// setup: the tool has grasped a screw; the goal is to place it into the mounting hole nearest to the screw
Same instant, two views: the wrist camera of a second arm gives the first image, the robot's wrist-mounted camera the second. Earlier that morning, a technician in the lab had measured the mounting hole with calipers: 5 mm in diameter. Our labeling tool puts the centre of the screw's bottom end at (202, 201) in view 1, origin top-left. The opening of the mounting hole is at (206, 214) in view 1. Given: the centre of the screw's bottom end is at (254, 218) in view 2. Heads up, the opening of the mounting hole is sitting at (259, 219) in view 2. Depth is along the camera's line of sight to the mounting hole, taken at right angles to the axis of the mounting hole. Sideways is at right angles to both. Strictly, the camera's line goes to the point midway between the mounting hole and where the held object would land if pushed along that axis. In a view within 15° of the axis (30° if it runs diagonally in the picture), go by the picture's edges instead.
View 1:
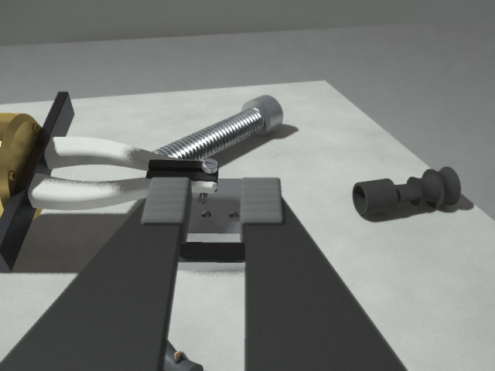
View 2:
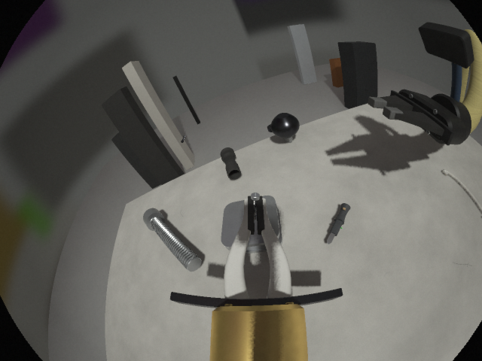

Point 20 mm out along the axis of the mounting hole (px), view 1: (204, 181)
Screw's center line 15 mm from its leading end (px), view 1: (206, 182)
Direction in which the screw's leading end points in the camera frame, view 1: [-0.21, 0.66, 0.72]
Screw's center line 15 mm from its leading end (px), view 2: (254, 207)
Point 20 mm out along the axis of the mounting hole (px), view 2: (253, 208)
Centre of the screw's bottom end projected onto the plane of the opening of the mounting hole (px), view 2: (256, 221)
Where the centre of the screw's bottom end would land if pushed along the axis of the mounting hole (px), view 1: (202, 210)

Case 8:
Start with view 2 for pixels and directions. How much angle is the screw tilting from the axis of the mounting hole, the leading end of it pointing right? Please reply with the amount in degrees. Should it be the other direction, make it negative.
-22

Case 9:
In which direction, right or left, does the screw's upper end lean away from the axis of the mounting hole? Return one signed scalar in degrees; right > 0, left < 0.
22

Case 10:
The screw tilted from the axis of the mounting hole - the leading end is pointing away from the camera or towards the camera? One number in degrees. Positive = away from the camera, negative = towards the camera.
-5

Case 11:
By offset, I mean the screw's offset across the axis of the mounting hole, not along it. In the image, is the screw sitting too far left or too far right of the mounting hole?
Left

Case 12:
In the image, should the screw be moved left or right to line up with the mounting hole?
Right

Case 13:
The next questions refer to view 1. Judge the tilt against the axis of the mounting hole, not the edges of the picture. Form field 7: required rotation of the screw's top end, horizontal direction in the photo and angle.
Left, 10°

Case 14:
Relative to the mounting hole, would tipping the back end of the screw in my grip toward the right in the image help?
No
